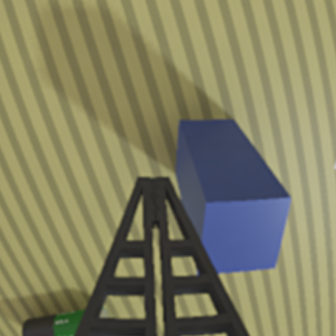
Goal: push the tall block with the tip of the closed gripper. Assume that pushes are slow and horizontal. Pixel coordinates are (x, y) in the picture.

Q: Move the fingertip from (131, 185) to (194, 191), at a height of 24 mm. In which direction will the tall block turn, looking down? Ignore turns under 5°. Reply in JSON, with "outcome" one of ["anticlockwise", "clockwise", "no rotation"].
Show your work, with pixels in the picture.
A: In the picture, it goes mostly right.
The center of mass is at (220, 184). Projected to the push's height, it's at (212, 164).
The push's line passes below the center of mass.
Pushing right, below the center of mass, turns it counterclockwise.
Answer: {"outcome": "anticlockwise"}
